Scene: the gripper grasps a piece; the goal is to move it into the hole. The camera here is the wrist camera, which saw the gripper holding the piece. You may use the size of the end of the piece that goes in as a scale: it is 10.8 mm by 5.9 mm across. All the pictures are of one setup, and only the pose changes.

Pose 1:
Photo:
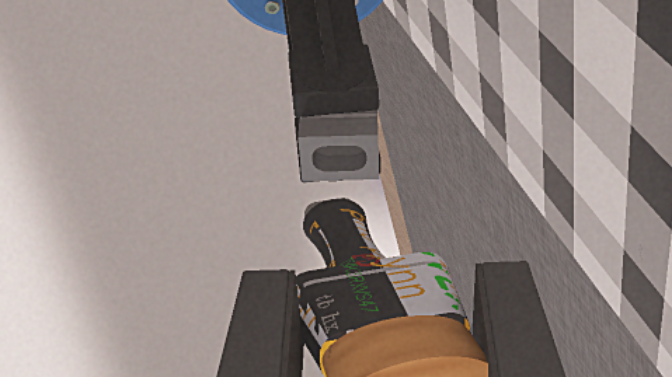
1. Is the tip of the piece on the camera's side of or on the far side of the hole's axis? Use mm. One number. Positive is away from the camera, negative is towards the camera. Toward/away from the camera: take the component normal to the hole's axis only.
0
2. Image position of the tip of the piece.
(329,212)
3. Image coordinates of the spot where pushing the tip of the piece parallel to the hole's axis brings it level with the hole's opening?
(331,159)
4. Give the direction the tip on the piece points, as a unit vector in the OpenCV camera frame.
[-0.22, -0.28, 0.93]

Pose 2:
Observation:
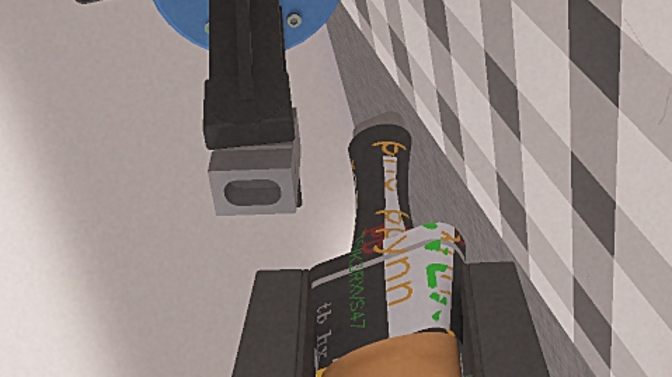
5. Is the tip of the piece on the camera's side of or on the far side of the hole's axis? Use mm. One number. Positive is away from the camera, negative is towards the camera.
-21
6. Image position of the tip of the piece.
(379,127)
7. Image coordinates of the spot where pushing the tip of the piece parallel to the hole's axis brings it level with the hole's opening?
(378,120)
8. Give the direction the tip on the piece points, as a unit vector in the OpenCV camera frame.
[-0.02, -0.63, 0.78]

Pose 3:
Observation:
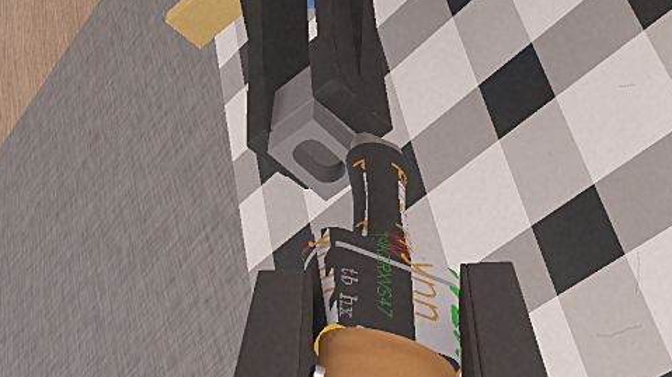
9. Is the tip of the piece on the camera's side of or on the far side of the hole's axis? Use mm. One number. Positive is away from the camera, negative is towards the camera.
-4
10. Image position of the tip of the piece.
(376,148)
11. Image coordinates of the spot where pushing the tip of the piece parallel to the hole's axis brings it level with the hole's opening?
(375,147)
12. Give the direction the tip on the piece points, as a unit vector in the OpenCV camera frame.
[-0.03, -0.54, 0.84]

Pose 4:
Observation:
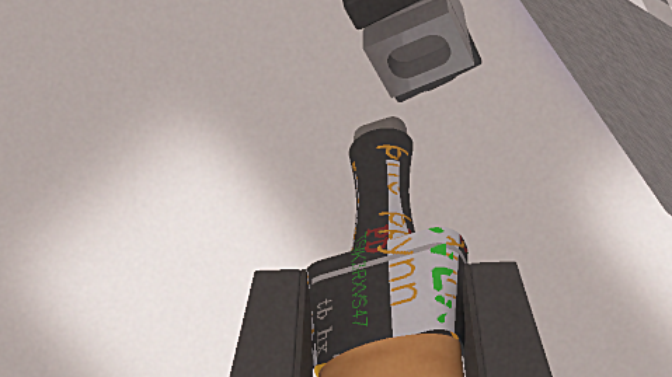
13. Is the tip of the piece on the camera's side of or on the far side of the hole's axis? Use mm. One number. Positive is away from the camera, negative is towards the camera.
17
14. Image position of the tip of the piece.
(380,131)
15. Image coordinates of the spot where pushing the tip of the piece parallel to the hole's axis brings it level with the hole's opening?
(380,129)
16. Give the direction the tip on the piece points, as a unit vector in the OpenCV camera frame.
[-0.02, -0.61, 0.79]

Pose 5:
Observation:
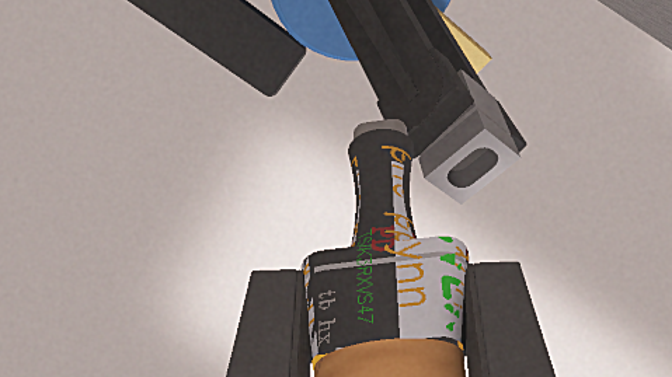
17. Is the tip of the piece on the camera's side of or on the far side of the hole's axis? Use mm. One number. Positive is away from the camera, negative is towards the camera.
-21
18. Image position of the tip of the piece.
(380,131)
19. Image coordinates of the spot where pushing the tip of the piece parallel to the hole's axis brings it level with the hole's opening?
(377,120)
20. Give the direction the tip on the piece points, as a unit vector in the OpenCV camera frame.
[-0.02, -0.61, 0.79]

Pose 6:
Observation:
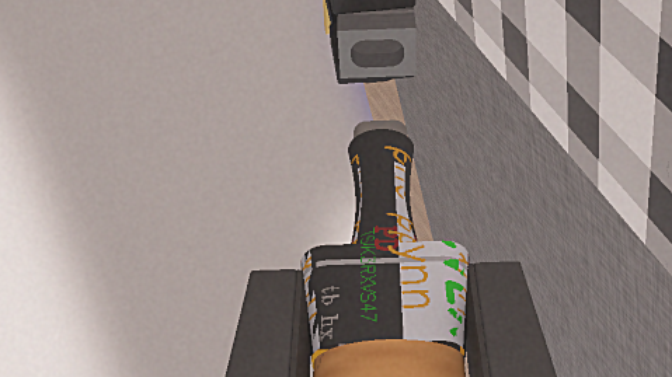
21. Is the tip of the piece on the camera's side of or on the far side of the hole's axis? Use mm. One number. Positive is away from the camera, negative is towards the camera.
0
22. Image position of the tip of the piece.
(380,131)
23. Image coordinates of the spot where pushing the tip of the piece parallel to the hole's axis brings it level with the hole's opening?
(377,53)
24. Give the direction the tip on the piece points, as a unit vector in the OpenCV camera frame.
[-0.02, -0.61, 0.79]

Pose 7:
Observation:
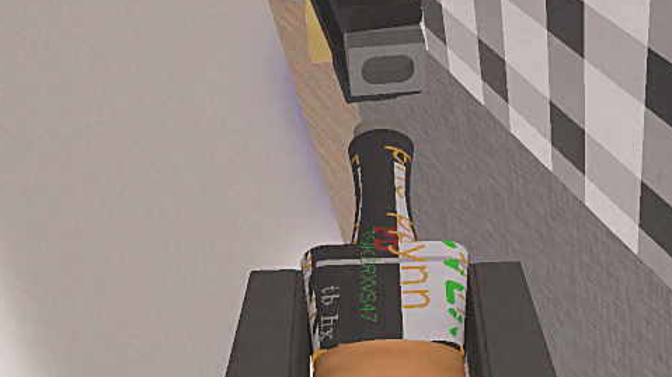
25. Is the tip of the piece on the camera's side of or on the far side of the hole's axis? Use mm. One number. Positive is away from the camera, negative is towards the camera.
-3
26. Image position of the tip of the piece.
(380,131)
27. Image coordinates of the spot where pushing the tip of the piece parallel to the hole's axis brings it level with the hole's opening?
(367,60)
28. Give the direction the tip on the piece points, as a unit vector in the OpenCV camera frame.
[-0.02, -0.61, 0.79]

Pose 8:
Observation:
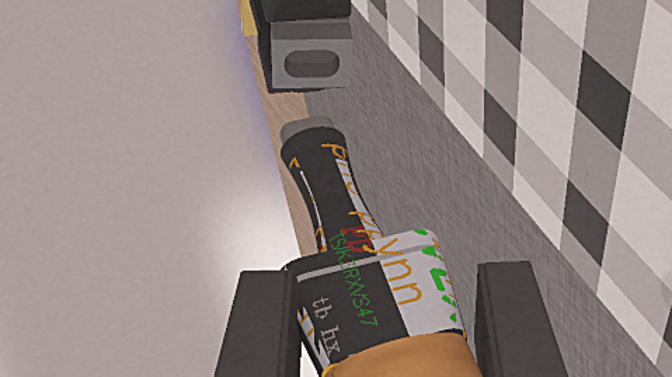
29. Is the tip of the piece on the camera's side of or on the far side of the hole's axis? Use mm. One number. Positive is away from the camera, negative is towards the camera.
-1
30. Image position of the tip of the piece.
(305,129)
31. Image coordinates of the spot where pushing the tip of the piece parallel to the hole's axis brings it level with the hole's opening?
(300,59)
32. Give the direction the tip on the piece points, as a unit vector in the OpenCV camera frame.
[-0.29, -0.62, 0.73]
